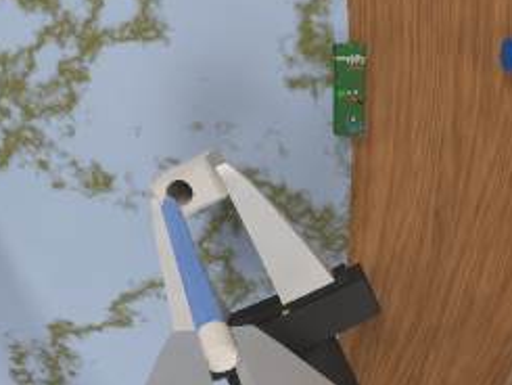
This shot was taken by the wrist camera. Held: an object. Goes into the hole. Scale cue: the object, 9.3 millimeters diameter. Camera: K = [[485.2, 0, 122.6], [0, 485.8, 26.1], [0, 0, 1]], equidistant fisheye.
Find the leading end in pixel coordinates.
(166, 195)
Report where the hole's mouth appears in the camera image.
(179, 193)
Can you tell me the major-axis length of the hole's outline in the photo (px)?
27 px
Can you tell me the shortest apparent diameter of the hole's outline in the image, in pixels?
26 px
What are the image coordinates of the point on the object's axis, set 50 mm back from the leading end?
(178, 230)
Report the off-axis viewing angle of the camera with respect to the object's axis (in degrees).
20°
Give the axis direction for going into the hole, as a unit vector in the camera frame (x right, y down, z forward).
[0.32, 0.11, 0.94]
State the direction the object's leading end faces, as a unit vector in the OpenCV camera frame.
[-0.02, 0.02, 1.00]
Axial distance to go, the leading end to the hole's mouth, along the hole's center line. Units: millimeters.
Hard to tell at this size: roughly 0 to 23 mm. A closer look would settle it.
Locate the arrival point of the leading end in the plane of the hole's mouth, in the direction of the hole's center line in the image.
(167, 193)
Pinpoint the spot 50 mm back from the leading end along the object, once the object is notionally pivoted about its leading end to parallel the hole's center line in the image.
(139, 219)
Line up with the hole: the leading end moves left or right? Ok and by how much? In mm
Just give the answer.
Right, 6.4 mm
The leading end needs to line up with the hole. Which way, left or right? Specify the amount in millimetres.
Right, 6.4 mm
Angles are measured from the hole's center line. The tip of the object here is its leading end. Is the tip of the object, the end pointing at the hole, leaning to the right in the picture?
No
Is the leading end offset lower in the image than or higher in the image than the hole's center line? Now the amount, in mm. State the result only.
Lower, 0.5 mm
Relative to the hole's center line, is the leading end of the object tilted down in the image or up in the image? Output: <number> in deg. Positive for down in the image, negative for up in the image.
-5
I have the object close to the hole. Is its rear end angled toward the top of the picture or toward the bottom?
Bottom
